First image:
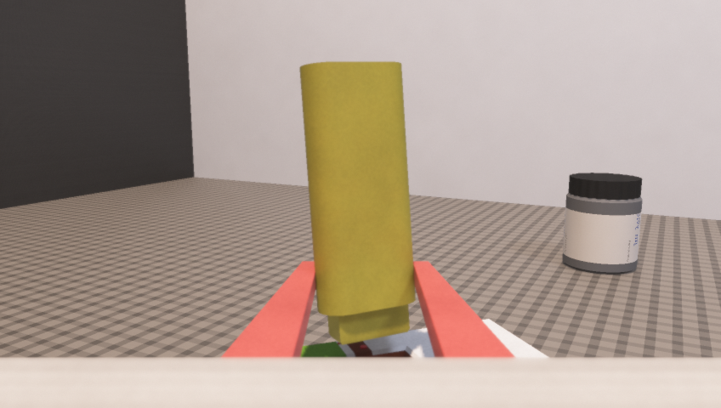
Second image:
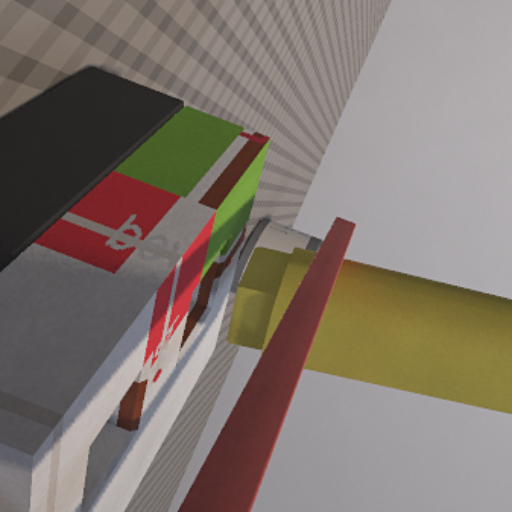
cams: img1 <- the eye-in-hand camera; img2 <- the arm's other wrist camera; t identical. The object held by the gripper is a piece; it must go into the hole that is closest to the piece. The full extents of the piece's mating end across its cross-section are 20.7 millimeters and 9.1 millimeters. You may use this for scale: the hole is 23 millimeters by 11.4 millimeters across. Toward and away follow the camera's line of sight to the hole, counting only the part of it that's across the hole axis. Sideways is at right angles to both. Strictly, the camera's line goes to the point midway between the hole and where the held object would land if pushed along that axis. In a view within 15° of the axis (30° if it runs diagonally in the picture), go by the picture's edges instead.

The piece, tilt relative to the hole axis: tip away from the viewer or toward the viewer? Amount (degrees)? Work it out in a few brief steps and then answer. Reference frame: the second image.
Tip at [240, 293]
50 mm back along its center line: [452, 342]
If it were straight, that would be at [448, 373]
The difference has a component of 1.5 px away from the viewer
At about 0.95 px/mm, that's 1.5 / 0.95 = 1.6 mm
Its rear end leans asin(1.6 / 50) = 2° that way, so its tip points toward the viewer
Answer: 2° toward
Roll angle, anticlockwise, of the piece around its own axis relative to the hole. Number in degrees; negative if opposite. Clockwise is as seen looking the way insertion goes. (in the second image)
3
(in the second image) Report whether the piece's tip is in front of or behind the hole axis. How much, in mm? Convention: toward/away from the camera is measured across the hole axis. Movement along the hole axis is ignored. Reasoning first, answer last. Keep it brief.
The second image: tip at [240, 293], hole at [203, 300]
The first image: tip at [369, 334], hole at [375, 361]
Let g be the gap along the axis, d the offset away from the second image's camera, and s the offset downward in the second image
s ≈ -3.4 mm
In the second image it looks 6.6 mm out along the axis: 0.98 g + 0.19 d = 6.6
In the first image it looks -1.7 mm across the axis (right is positive): 0.61 d + 0.79 s = -1.7
Solving: g = 6.4 mm, d = 1.6 mm
Answer: 1.6 mm behind
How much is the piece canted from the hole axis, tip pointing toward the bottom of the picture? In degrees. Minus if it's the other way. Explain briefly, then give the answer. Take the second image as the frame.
Tip at [240, 293]
50 mm back along its center line: [452, 342]
If it were straight, that would be at [448, 373]
The difference has a component of 30.7 px toward the top of the picture
At about 5.55 px/mm, that's 30.7 / 5.55 = 5.5 mm
Its rear end leans asin(5.5 / 50) = 6° that way, so its tip points toward the bottom of the picture
Answer: 6
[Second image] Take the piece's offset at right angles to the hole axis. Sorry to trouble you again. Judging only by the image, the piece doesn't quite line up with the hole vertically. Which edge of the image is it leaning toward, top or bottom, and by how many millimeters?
Top, 3.4 mm
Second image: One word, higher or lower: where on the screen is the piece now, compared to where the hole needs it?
higher
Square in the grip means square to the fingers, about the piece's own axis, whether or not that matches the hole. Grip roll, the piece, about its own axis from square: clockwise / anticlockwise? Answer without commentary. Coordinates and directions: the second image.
Anticlockwise
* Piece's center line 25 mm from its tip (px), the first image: [363, 245]
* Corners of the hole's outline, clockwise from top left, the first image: [329, 358], [405, 347], [422, 363], [342, 376]
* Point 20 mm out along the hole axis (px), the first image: [375, 291]
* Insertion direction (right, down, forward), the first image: [0.00, 0.98, 0.18]
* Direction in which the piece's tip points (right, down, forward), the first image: [0.07, 0.99, 0.08]
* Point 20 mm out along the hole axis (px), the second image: [289, 333]
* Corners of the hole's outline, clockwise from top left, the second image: [227, 242], [210, 308], [178, 361], [194, 291]
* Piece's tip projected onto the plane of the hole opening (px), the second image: [214, 283]
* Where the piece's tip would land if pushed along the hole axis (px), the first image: [369, 355]
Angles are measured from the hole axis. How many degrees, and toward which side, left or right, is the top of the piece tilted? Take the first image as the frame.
4 degrees, left
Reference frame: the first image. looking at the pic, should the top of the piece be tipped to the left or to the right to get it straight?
right
